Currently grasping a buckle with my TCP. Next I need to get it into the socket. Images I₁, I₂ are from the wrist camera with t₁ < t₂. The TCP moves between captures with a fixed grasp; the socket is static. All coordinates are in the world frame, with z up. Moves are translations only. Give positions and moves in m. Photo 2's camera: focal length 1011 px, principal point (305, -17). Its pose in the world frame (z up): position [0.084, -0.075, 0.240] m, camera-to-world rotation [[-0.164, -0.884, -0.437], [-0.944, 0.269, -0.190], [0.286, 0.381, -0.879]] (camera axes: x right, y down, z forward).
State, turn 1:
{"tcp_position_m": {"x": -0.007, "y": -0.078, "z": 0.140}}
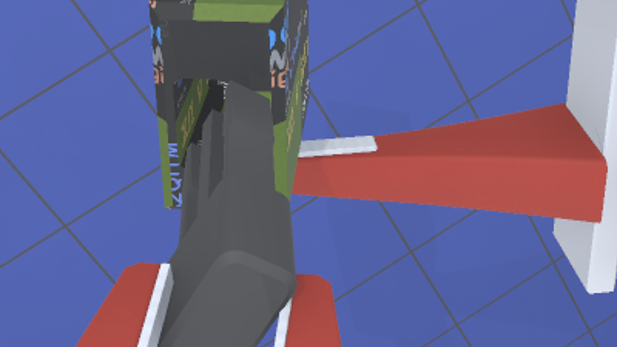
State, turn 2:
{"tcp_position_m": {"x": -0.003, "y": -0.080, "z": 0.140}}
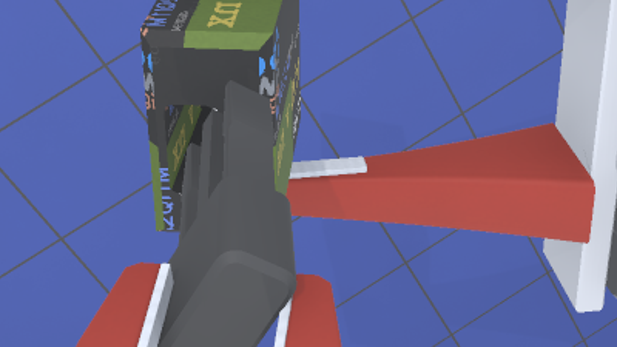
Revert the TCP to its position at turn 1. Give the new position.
{"x": -0.007, "y": -0.078, "z": 0.140}
